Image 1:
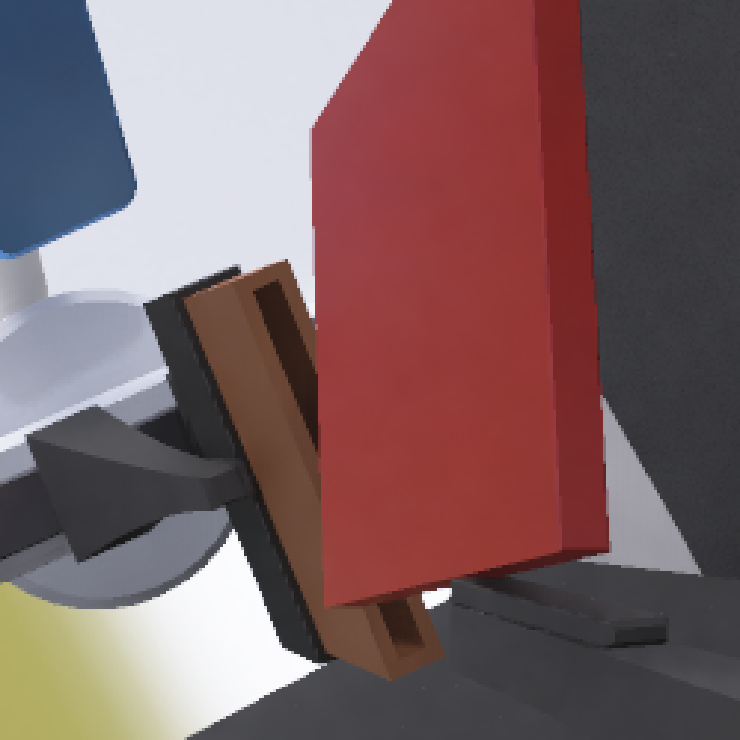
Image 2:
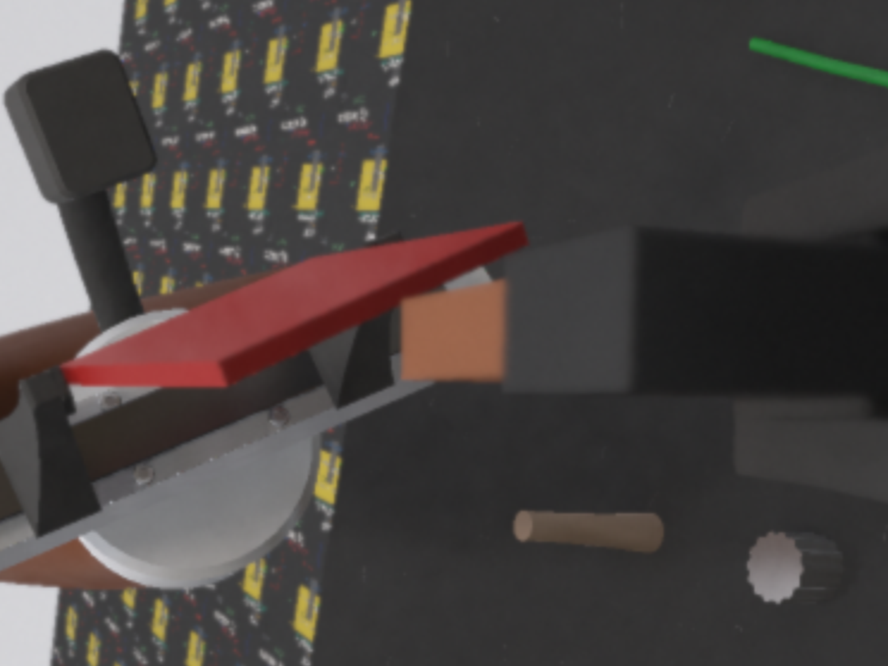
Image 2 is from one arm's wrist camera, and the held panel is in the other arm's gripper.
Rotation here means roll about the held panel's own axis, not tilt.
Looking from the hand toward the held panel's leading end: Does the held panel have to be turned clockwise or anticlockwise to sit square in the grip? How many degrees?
0.3° clockwise
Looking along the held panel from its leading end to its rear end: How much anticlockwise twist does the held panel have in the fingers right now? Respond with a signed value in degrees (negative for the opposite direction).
-0.3
